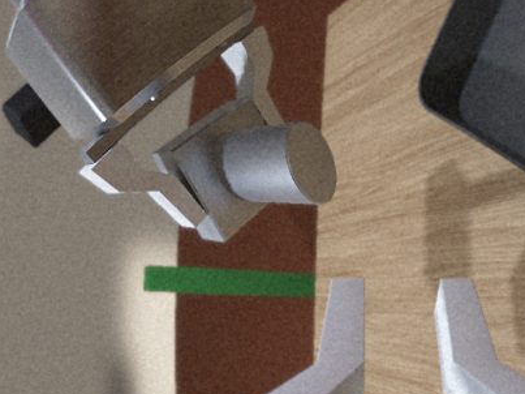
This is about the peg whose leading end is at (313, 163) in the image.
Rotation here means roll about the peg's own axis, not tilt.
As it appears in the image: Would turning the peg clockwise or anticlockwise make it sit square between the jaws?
anticlockwise
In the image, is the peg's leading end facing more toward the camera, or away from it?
toward
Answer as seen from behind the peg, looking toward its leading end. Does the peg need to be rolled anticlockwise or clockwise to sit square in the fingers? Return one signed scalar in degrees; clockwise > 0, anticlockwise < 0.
8
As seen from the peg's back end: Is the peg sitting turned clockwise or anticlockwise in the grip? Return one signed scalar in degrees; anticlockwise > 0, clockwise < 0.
8
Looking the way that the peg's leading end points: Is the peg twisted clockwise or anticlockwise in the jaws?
anticlockwise
